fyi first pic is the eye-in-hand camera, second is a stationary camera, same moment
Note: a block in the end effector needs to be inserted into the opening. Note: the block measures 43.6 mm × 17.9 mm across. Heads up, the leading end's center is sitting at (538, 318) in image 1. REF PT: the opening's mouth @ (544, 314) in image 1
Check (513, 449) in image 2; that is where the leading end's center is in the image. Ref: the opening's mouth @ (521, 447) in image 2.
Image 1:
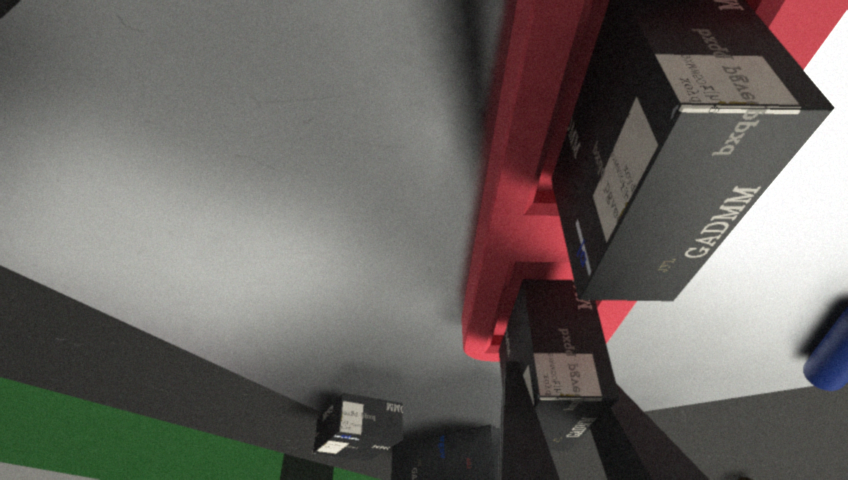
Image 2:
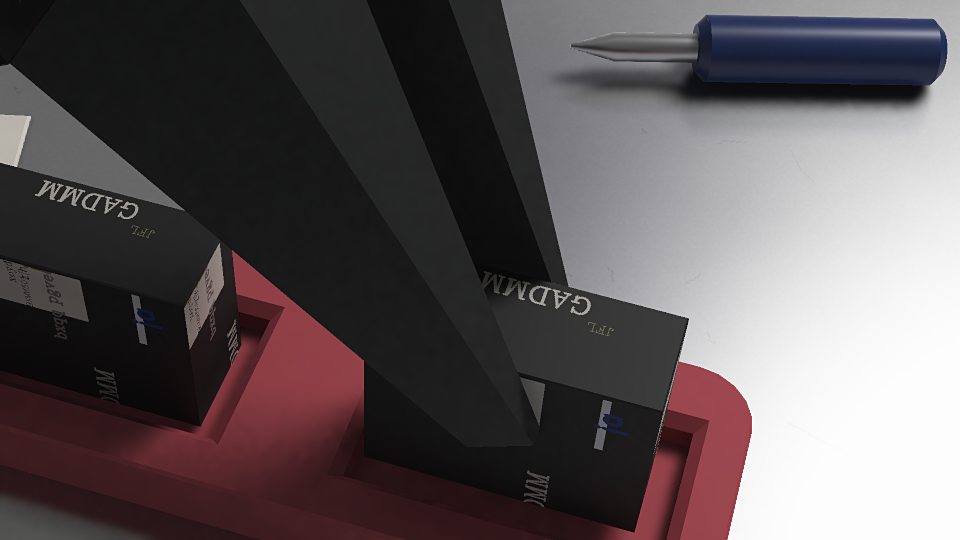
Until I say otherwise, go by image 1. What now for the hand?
It's lined up and straight, so push it straight in.
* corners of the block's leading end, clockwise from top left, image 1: (522, 278), (590, 279), (551, 350), (498, 349)
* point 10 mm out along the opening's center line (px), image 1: (549, 345)
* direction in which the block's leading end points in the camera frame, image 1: [0.01, -0.79, 0.61]
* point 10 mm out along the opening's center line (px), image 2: (526, 411)
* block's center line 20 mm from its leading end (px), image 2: (522, 373)
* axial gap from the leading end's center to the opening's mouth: 1.9 mm
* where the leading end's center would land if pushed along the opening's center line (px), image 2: (512, 456)
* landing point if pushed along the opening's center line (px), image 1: (537, 313)
